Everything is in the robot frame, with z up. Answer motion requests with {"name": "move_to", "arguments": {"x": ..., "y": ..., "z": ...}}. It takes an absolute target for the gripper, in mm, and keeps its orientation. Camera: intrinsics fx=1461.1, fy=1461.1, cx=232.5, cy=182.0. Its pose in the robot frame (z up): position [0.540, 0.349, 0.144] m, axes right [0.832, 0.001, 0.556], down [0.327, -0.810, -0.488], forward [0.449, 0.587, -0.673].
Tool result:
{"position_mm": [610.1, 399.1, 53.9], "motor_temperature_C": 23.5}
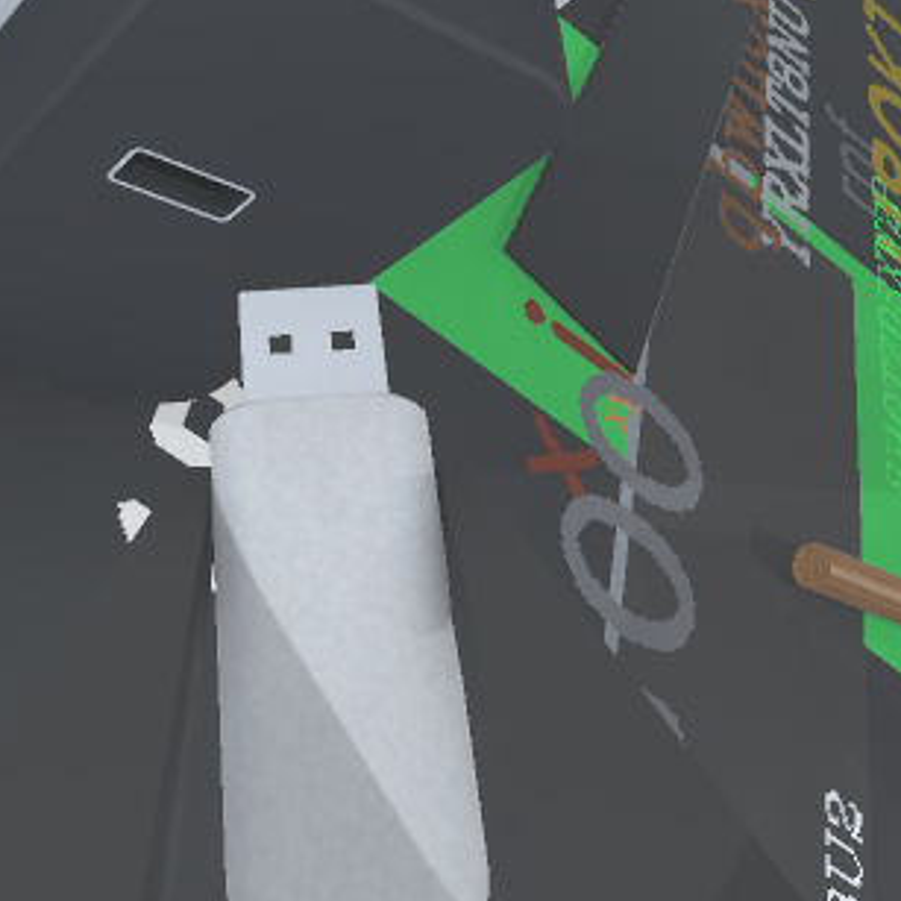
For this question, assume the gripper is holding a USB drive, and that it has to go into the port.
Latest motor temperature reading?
23.5 C

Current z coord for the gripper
53.9 mm
